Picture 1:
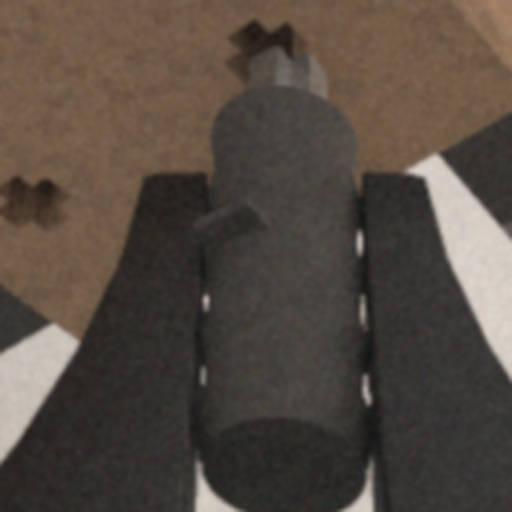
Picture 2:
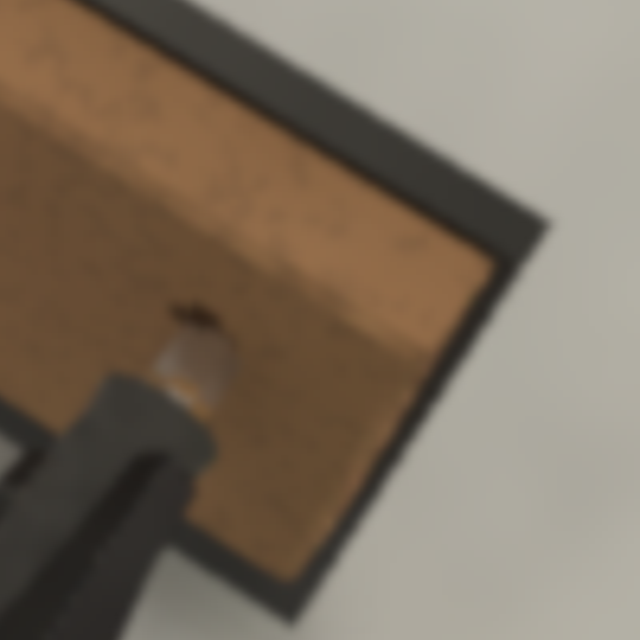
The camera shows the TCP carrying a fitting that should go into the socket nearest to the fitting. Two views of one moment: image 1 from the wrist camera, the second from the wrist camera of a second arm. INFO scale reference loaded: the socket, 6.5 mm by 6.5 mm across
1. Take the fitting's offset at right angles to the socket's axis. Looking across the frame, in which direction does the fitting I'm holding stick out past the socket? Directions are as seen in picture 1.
To the right.
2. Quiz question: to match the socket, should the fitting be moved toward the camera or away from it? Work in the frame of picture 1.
Toward it
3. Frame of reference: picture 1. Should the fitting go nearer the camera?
Yes
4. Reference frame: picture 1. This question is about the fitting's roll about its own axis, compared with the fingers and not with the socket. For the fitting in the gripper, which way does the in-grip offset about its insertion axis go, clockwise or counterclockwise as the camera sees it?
counterclockwise
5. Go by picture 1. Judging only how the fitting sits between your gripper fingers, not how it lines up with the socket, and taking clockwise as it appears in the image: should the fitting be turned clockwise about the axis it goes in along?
Yes
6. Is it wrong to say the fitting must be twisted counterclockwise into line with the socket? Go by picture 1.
No
